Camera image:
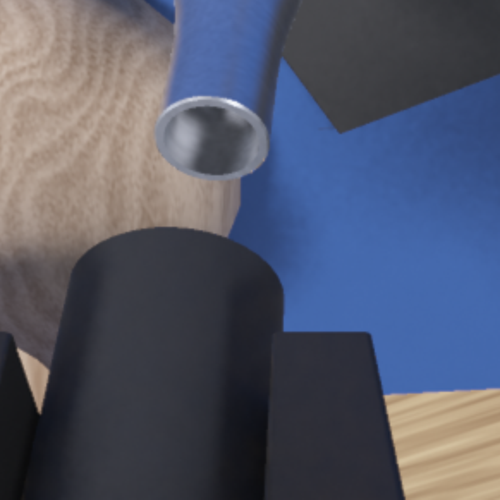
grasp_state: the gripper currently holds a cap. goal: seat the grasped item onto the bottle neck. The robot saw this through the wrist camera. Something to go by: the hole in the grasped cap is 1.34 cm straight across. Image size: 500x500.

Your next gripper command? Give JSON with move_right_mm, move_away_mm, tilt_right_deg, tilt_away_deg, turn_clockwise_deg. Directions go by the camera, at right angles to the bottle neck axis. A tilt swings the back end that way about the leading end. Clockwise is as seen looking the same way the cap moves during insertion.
{"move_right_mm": 0.6, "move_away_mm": 4.1, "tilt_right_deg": -2, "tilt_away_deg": -2, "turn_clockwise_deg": 0}
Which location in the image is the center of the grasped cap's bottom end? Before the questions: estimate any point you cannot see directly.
(177, 293)
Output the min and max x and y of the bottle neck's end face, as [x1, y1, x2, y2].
[153, 98, 269, 182]
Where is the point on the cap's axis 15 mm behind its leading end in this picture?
(156, 457)
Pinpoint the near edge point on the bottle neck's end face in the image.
(219, 99)
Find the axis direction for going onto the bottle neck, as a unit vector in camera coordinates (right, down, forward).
[0.04, -0.65, 0.76]
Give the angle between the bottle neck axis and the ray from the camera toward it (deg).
44°
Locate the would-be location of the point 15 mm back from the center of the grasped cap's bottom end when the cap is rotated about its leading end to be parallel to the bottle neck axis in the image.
(148, 453)
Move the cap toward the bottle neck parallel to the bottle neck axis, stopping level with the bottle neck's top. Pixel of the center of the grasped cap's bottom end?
(210, 111)
